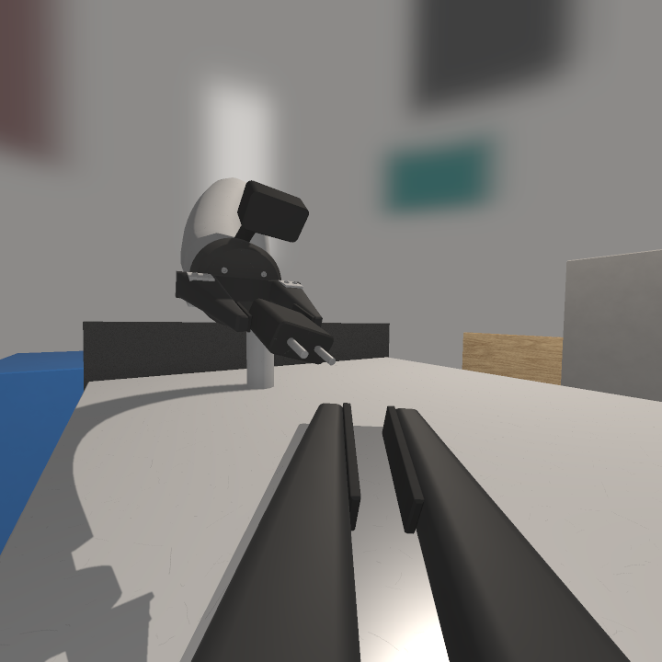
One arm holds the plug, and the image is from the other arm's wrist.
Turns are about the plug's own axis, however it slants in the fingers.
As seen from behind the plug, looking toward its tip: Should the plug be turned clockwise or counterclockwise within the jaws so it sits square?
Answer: Clockwise

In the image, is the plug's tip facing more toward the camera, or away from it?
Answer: Toward

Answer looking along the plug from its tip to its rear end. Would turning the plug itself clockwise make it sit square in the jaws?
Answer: No
